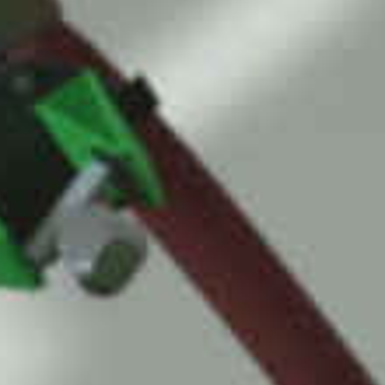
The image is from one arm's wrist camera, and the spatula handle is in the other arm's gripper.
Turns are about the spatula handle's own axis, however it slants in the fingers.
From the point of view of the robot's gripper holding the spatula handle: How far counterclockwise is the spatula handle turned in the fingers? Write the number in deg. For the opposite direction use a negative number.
-18
